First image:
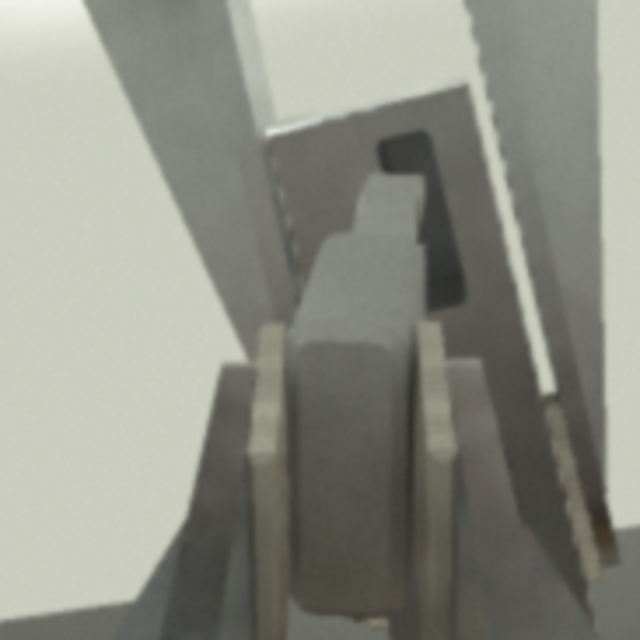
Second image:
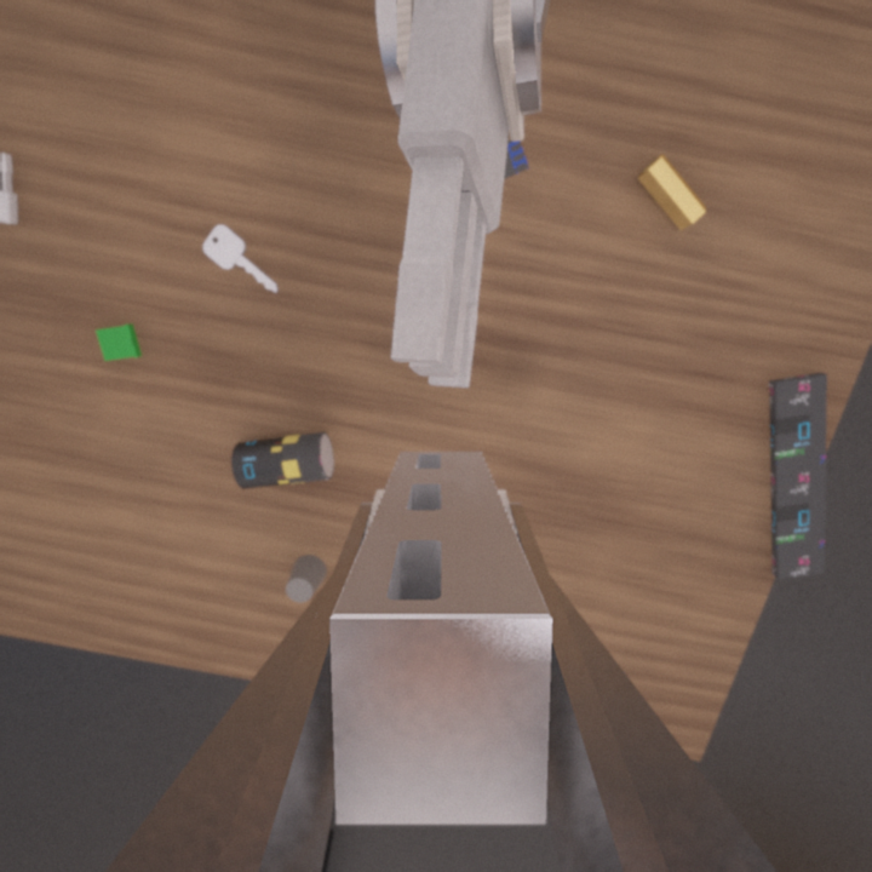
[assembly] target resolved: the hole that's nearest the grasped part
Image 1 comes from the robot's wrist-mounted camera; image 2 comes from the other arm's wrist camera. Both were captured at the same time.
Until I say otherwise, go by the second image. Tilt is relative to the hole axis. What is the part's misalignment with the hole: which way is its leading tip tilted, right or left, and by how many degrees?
Left, 7 degrees
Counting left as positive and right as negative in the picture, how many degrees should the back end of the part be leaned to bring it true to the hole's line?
7°
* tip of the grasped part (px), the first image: (396, 260)
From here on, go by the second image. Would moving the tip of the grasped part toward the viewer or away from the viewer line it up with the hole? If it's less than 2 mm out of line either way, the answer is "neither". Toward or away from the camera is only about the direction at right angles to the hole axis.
neither
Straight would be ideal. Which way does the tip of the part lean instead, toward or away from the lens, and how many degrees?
Toward the lens, 11°
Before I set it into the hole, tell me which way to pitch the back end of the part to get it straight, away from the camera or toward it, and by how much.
Toward the camera by 11°
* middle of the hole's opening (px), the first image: (422, 222)
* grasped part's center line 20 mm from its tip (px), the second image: (452, 214)
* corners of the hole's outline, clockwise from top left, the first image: (374, 140), (428, 127), (470, 303), (416, 315)
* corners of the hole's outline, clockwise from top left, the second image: (399, 540), (441, 540), (441, 600), (385, 600)
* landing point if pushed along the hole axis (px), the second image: (434, 566)
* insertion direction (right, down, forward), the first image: [0.03, -0.09, 1.00]
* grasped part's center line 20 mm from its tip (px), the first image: (375, 351)
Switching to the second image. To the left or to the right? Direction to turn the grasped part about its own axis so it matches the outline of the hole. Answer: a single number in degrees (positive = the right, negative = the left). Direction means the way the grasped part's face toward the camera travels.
15
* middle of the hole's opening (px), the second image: (417, 566)
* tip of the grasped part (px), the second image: (434, 374)
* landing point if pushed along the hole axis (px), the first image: (402, 226)
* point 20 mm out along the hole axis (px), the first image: (420, 249)
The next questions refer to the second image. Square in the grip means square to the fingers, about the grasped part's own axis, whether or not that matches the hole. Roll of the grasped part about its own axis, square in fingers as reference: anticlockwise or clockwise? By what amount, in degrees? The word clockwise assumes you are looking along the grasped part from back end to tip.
1 deg clockwise
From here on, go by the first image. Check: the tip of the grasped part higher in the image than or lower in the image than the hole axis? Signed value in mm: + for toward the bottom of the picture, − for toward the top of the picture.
0.4
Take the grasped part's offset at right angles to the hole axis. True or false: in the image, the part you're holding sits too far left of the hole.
True
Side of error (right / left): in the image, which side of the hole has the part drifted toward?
Left
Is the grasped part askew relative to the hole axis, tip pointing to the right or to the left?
right
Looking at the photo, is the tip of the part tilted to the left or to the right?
To the right.
